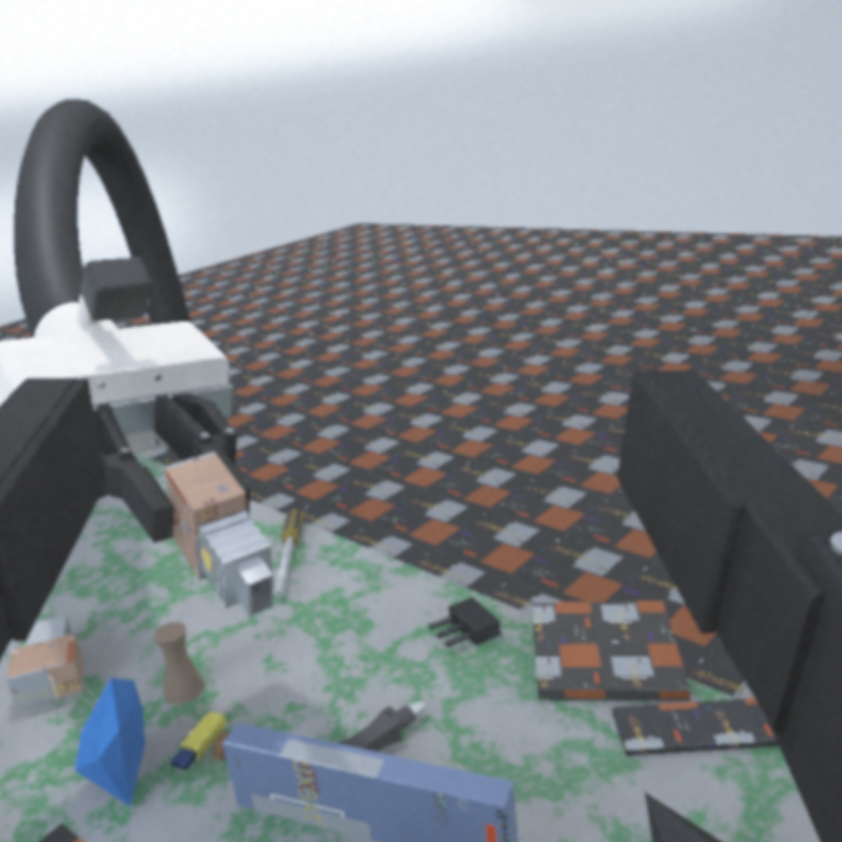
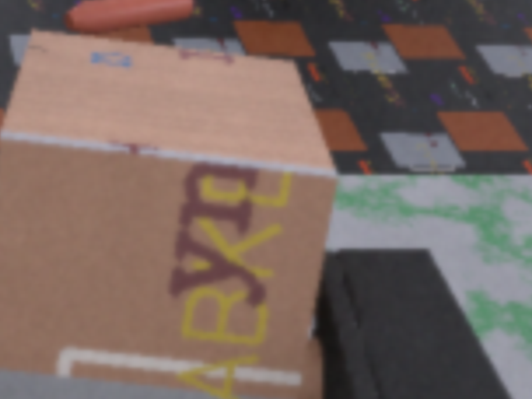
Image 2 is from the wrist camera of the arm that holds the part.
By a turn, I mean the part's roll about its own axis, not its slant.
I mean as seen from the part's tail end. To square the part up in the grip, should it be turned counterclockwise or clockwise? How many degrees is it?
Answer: 8° counterclockwise

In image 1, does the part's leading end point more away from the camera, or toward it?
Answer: Toward

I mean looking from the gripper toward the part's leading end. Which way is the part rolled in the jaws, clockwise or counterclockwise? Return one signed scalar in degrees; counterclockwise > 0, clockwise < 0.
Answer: -8
